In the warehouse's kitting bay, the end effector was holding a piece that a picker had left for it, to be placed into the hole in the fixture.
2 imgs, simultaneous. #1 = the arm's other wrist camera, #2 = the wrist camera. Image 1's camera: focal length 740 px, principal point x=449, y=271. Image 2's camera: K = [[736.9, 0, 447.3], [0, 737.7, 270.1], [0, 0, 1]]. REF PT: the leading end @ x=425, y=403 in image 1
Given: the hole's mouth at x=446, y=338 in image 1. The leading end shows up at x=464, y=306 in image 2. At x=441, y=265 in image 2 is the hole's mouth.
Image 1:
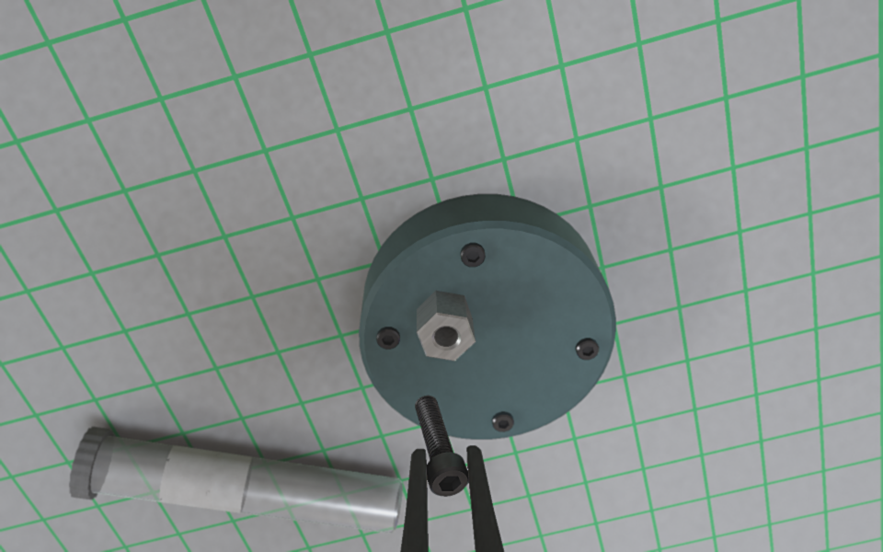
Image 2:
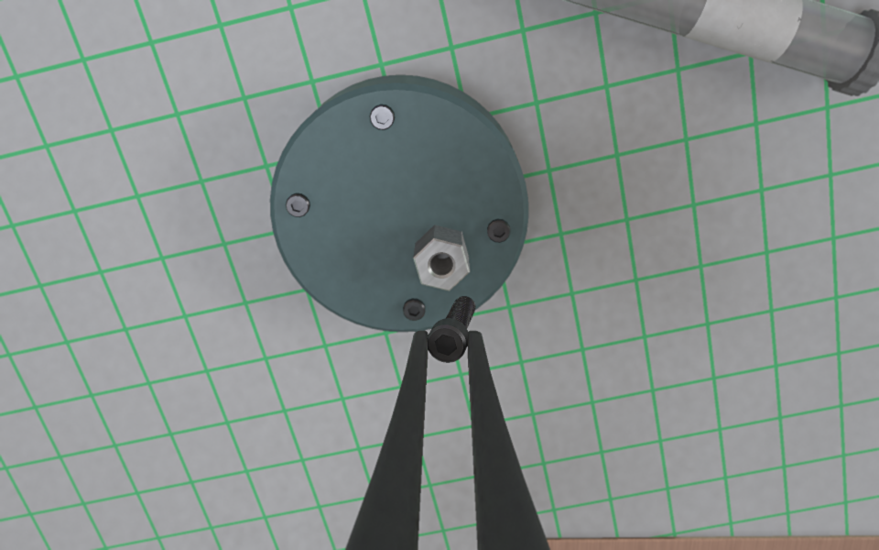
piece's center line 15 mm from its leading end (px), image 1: x=441, y=454
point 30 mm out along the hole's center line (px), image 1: x=451, y=416
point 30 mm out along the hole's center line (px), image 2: x=440, y=315
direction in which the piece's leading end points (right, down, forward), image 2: [0.18, -0.28, 0.94]
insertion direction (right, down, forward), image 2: [0.00, -0.36, 0.93]
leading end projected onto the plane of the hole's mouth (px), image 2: x=462, y=265
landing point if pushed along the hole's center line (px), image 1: x=424, y=339

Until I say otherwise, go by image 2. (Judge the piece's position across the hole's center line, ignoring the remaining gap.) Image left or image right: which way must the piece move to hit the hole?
Image left

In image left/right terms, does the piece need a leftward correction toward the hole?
Yes

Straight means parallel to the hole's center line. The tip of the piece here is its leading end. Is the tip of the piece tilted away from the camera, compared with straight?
Yes

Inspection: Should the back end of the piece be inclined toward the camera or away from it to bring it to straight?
The back end should be inclined 4.8° away from the camera.

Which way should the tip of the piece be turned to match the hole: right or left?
Left

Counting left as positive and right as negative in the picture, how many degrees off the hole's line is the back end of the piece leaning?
10.4°

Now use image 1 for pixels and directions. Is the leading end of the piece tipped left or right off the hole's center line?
left

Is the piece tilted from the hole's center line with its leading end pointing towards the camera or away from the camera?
towards
